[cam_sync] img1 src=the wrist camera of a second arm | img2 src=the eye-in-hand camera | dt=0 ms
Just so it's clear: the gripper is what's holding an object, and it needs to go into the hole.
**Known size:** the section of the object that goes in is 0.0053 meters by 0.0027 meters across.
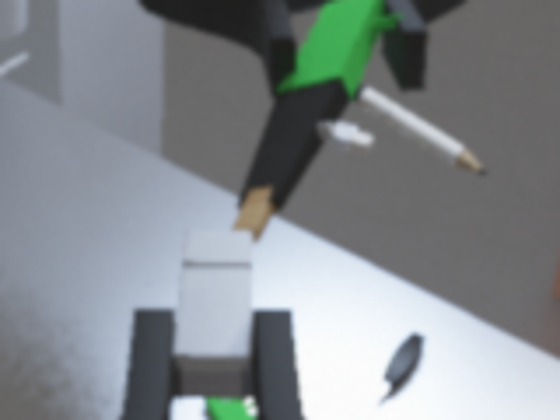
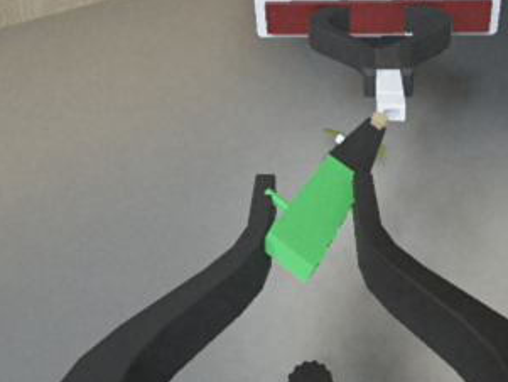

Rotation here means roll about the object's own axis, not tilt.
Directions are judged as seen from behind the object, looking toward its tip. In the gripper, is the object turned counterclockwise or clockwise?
Clockwise
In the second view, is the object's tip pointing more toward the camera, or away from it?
Away
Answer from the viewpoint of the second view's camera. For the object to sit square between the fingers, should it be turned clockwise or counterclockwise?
Counterclockwise
